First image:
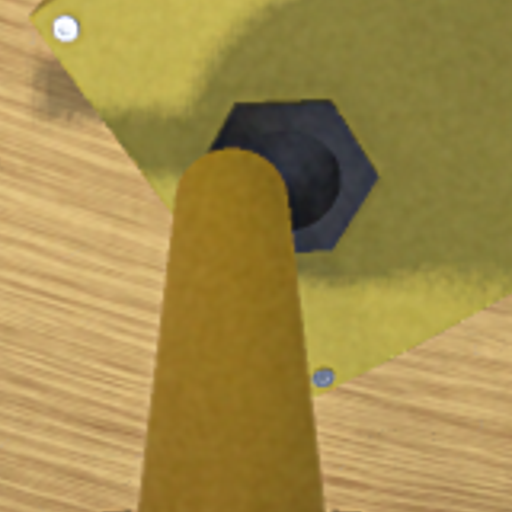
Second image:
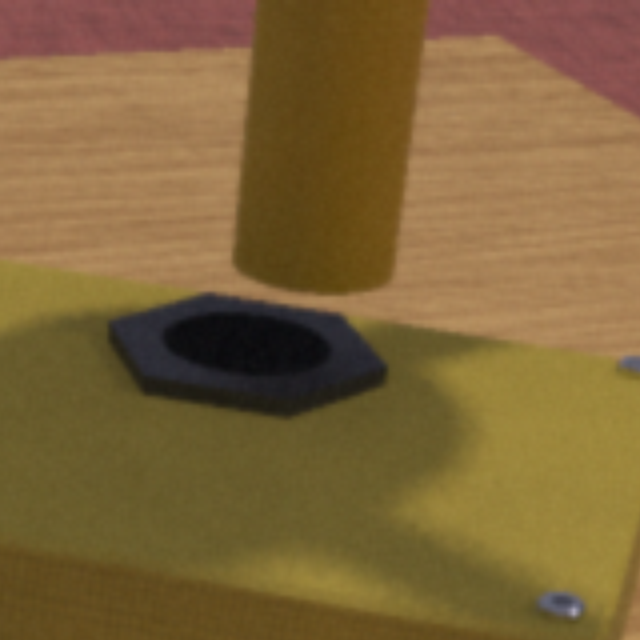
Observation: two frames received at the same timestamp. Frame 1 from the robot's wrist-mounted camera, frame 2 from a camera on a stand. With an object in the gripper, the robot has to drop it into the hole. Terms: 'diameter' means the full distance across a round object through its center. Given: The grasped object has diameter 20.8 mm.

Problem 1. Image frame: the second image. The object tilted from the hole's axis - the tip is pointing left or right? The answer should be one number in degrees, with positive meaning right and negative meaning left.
0
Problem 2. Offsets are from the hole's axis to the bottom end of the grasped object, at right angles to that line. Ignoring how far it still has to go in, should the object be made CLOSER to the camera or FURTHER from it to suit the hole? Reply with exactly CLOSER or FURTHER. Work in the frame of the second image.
CLOSER
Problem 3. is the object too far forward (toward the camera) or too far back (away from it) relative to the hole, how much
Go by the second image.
too far back, 7.5 mm
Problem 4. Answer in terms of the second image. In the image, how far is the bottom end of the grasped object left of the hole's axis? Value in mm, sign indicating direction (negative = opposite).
-7.4
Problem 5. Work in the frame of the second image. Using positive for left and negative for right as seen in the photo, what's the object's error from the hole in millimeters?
-7.4 mm
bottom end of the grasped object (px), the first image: x=231, y=200
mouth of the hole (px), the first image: x=285, y=182
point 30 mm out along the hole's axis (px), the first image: x=295, y=260
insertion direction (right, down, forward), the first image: [0.01, -0.32, 0.95]
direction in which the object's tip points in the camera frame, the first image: [0.01, -0.32, 0.95]
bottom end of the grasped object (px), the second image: x=312, y=266
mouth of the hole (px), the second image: x=246, y=343
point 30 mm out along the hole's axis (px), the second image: x=270, y=105
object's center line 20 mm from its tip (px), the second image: x=330, y=109
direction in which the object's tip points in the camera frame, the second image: [-0.06, 0.82, 0.56]
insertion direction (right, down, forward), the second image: [-0.06, 0.82, 0.56]
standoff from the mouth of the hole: 8.1 mm
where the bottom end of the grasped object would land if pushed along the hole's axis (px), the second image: x=305, y=327
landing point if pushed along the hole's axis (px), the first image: x=231, y=181
